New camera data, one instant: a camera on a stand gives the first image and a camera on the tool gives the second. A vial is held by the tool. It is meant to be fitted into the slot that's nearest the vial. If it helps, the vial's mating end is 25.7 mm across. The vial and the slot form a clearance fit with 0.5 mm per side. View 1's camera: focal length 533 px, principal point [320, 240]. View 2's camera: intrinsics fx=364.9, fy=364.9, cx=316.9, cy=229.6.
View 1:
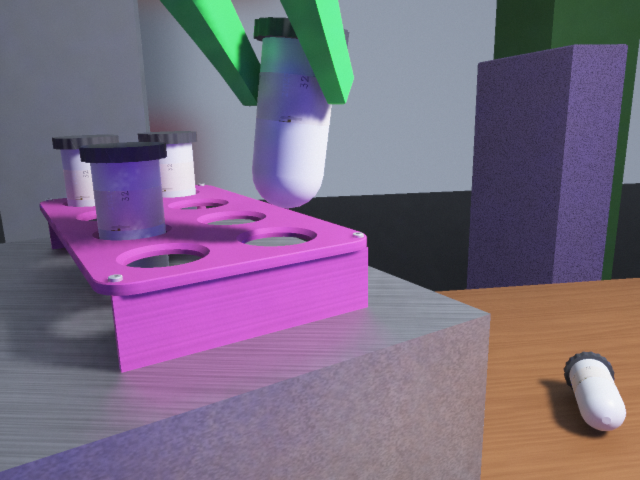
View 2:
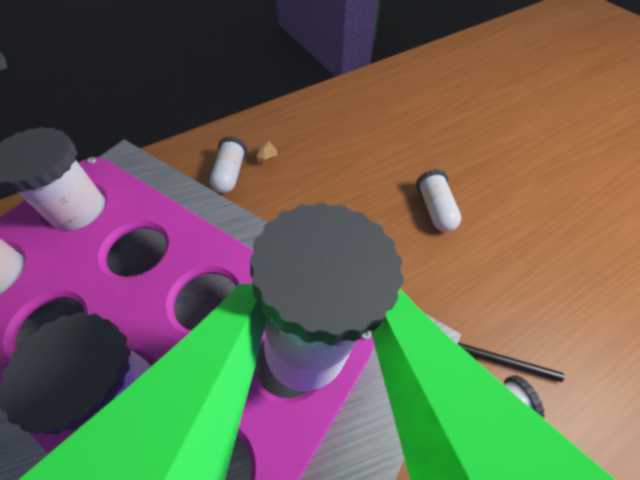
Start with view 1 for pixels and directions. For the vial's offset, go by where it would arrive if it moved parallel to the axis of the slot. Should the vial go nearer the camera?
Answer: No

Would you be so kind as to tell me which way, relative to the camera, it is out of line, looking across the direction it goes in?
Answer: Toward the camera

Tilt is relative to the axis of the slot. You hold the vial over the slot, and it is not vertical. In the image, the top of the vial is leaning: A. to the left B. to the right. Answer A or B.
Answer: B

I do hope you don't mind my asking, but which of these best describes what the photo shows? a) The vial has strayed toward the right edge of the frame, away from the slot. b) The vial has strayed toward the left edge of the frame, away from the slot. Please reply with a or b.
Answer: a
